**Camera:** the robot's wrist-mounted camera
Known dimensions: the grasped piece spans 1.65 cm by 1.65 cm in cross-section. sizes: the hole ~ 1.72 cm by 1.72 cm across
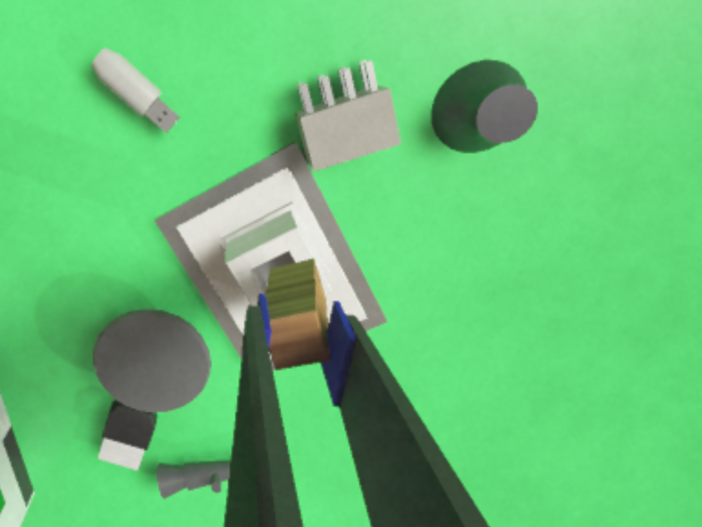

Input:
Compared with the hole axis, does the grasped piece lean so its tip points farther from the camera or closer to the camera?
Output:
Farther
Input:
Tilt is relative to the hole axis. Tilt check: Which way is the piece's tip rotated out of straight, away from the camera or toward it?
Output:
The tip is rotated 5° away from the camera.
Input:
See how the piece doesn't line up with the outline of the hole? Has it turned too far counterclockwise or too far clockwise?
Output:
clockwise
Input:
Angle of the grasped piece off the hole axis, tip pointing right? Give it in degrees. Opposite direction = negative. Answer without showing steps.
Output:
7
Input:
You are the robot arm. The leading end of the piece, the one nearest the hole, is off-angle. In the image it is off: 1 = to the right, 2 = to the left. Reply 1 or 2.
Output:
1
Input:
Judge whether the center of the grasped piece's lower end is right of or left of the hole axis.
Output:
Right
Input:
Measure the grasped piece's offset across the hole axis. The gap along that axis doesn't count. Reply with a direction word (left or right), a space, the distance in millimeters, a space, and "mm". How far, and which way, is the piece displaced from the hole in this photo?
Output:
right 6.4 mm
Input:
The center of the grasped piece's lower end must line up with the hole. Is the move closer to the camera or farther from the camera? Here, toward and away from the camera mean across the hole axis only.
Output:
Farther
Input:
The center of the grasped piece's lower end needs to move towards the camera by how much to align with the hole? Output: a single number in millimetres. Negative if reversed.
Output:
-1.4
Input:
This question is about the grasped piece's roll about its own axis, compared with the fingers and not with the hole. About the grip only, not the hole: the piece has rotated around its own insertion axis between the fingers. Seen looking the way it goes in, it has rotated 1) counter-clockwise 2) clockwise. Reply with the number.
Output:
1
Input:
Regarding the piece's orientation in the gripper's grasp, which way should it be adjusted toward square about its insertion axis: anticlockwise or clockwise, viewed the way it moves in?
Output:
Clockwise
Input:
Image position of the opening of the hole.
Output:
(279, 277)
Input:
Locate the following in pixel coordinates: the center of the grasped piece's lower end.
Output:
(298, 282)
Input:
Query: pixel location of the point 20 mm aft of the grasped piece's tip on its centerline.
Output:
(296, 305)
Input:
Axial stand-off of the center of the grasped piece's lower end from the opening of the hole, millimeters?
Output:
11.1 mm
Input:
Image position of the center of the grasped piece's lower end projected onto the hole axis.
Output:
(281, 290)
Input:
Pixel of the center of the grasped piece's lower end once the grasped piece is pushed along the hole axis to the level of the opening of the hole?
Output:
(294, 270)
